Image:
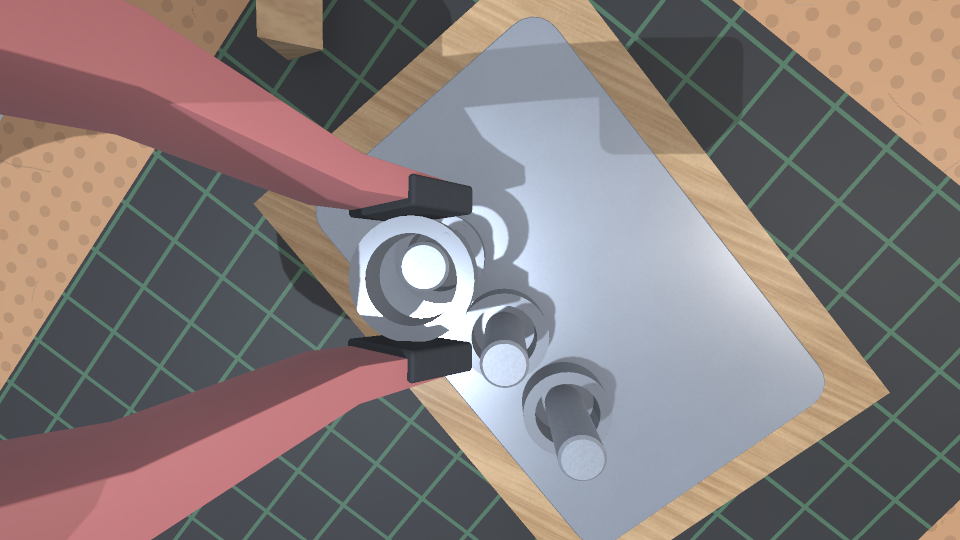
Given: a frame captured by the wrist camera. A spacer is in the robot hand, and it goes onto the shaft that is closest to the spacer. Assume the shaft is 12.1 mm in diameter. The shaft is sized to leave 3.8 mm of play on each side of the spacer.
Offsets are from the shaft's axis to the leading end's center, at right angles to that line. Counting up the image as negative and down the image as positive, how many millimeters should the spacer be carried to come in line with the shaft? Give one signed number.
-2 mm
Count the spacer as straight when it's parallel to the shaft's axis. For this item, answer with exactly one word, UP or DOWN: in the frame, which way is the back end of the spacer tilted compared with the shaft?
UP
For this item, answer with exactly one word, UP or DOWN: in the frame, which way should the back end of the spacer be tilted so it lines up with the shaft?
DOWN
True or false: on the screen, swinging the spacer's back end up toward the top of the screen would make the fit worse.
True
